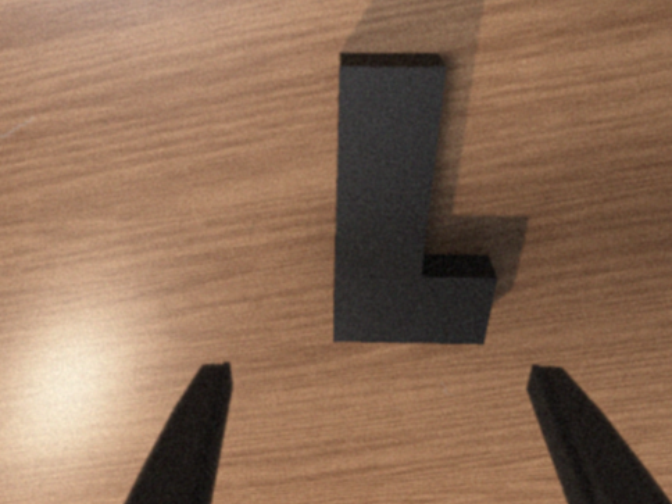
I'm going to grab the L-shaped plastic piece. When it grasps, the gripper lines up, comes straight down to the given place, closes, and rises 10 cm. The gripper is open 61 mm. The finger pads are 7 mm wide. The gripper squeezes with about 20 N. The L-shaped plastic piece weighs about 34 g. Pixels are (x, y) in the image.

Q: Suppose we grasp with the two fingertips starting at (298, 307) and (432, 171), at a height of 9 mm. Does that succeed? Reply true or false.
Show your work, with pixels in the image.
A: Way in: a finger hits the L-shaped plastic piece at (433, 171).
Answer: false
